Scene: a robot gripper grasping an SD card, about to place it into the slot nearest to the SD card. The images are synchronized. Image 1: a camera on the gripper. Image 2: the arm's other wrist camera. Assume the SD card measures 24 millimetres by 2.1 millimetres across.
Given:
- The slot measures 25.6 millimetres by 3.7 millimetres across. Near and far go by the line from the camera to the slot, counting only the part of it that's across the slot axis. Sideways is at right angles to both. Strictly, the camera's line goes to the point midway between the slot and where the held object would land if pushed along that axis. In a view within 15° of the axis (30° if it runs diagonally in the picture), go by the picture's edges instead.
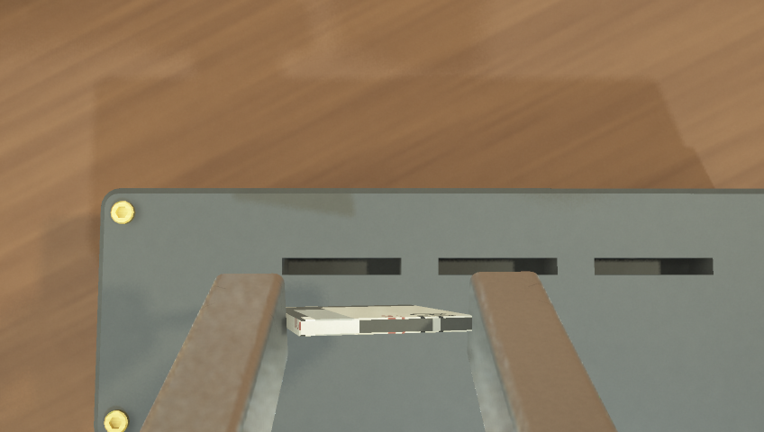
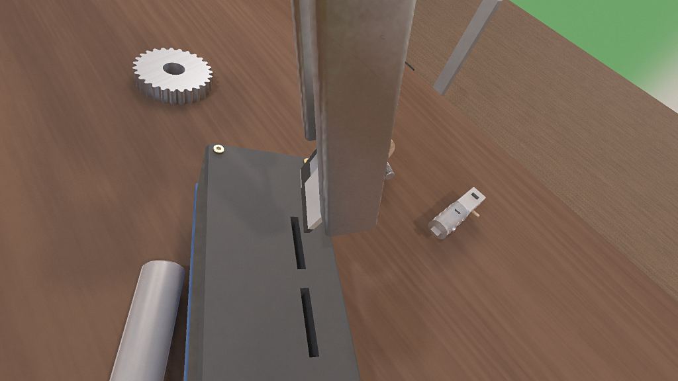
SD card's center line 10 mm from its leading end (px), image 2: [314, 188]

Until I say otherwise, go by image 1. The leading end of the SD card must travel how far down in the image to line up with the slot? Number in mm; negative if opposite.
-8.1

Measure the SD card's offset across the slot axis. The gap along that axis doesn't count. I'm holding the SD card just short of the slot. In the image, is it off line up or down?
down

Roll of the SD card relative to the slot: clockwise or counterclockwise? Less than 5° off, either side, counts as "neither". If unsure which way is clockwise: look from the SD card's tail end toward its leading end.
neither
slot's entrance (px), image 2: [297, 241]
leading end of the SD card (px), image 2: [304, 200]
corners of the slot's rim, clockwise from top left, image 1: [282, 257], [401, 257], [401, 275], [281, 275]
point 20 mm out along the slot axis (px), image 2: [314, 215]

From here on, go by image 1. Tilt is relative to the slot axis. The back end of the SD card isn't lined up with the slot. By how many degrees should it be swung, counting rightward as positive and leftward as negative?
-14°

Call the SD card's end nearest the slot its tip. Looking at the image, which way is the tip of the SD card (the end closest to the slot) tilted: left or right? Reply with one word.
left
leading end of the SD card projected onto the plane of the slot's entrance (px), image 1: [349, 304]
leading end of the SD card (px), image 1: [343, 311]
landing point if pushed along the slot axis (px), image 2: [279, 244]
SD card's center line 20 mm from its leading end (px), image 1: [369, 319]
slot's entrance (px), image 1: [341, 266]
